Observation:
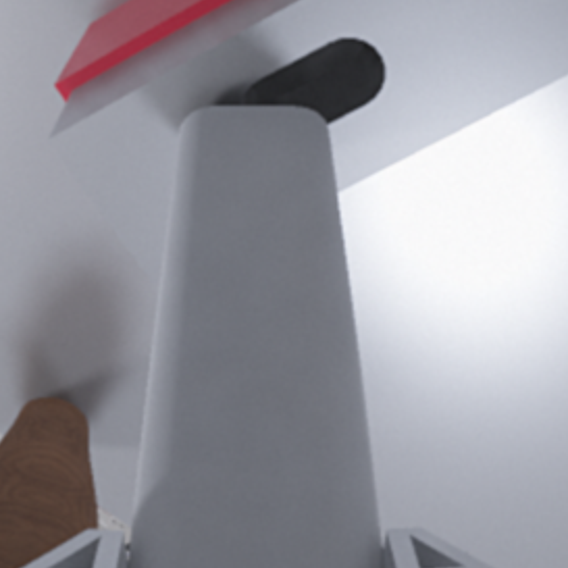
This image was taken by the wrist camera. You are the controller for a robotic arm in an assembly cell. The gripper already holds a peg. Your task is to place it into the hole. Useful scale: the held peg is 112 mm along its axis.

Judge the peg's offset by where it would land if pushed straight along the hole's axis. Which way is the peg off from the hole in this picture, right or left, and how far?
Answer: Left, 13 mm
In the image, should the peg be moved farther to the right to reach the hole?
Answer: Yes
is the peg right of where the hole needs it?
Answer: no
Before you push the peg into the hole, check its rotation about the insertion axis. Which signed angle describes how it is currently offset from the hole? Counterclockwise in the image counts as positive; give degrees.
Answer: -30°
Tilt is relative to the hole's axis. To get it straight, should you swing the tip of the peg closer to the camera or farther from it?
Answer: farther
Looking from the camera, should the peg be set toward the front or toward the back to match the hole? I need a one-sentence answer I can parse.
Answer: It should be set toward the front.
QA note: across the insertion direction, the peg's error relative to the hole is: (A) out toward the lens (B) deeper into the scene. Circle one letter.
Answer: B
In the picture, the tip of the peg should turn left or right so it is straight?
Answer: left
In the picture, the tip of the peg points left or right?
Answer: right
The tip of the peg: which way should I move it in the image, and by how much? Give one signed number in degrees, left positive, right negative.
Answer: 2°
